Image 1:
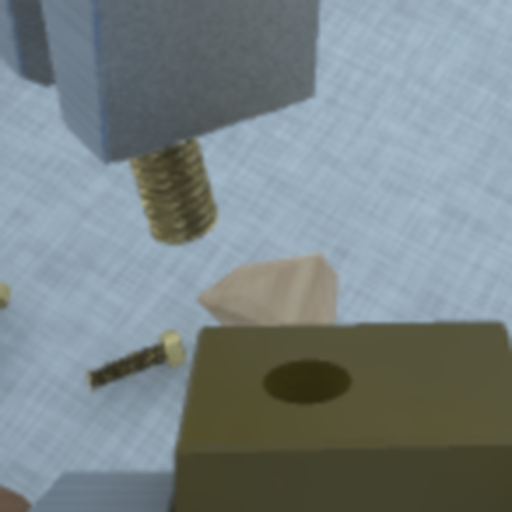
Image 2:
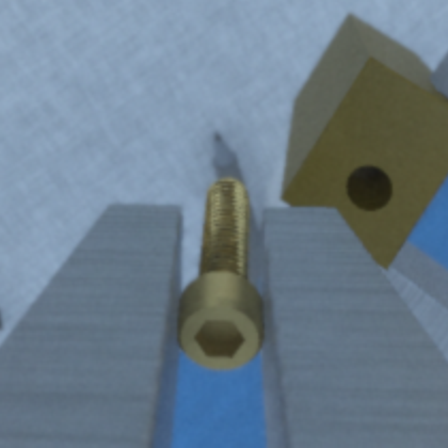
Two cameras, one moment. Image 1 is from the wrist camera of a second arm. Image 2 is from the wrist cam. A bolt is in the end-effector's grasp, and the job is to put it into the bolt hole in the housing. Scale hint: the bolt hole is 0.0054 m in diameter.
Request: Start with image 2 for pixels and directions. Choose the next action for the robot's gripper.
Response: Tilt the bolt's back end 6° left and 15° to the near side, pivoting on its tip. Shift the bolt 16.1 mm right and 1.1 mm to the near side. Then push it straight in.
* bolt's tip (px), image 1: [185, 226]
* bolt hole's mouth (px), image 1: [307, 381]
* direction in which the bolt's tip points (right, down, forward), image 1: [0.17, 0.90, 0.41]
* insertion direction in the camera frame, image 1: [0.00, 0.98, 0.21]
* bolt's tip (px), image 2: [227, 196]
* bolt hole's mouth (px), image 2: [369, 188]
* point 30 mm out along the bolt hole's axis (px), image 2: [399, 326]
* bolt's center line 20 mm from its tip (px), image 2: [219, 336]
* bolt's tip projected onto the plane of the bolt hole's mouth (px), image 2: [232, 182]
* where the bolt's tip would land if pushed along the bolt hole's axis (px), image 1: [187, 288]
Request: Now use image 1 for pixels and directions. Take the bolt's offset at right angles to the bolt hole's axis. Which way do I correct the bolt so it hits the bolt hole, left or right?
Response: right
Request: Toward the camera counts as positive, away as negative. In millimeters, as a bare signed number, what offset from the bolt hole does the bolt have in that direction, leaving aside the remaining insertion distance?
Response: -14.2
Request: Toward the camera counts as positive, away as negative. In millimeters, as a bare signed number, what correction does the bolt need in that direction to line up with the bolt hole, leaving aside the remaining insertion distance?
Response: 14.2
